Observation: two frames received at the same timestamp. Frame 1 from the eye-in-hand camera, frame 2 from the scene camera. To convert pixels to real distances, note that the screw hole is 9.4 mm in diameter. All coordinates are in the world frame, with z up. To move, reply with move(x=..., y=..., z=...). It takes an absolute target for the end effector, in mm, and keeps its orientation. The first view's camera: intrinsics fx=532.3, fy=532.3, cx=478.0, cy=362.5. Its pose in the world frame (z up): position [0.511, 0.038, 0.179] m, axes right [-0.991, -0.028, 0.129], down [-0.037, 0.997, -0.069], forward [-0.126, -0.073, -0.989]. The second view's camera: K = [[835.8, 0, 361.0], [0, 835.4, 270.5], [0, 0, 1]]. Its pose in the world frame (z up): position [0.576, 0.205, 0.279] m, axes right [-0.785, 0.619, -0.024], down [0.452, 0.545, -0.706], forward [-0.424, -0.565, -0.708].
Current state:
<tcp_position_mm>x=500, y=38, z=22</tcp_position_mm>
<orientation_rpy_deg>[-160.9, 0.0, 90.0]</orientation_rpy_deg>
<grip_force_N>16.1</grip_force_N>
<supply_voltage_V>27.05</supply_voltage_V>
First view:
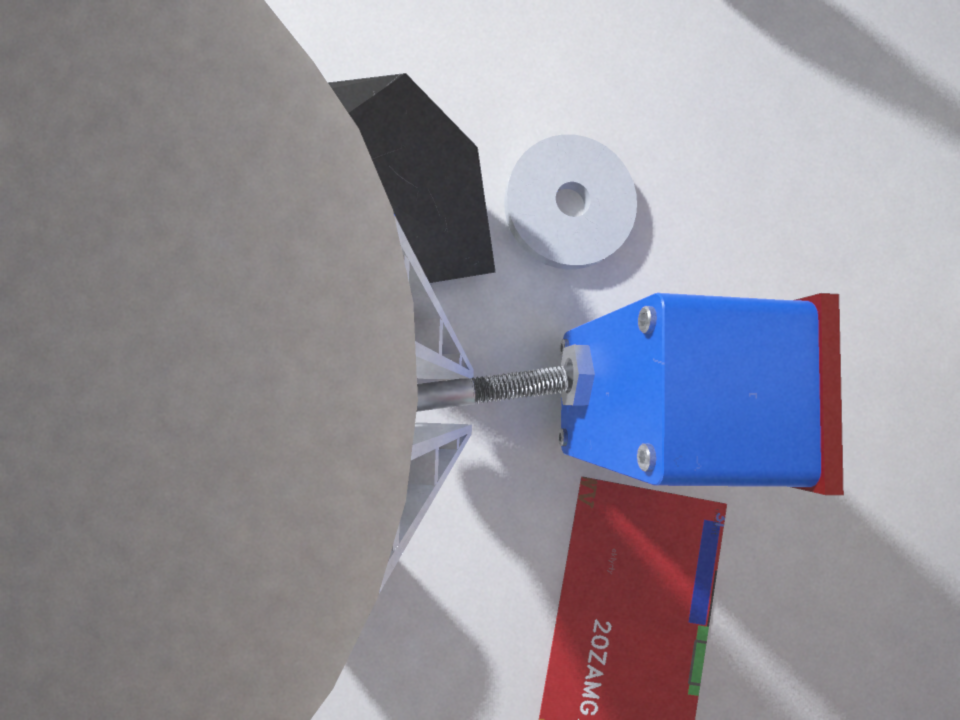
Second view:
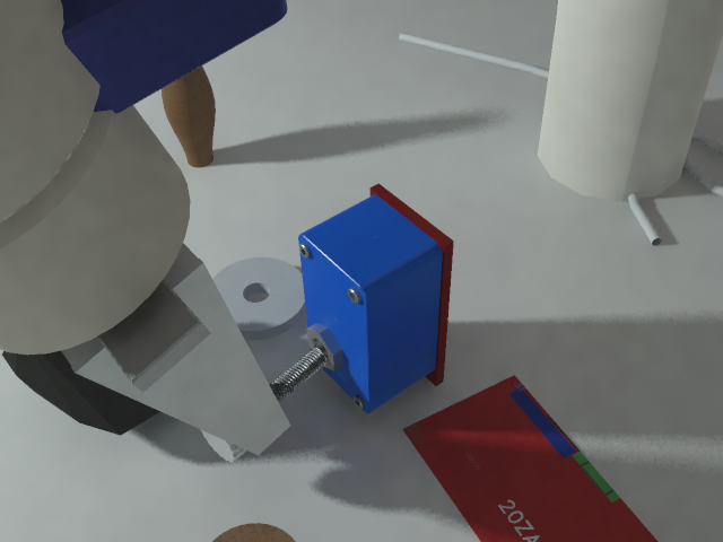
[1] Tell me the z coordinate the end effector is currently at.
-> 22
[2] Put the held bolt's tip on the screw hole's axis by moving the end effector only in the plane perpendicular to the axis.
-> move(x=500, y=37, z=24)
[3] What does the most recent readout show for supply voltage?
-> 27.05 V
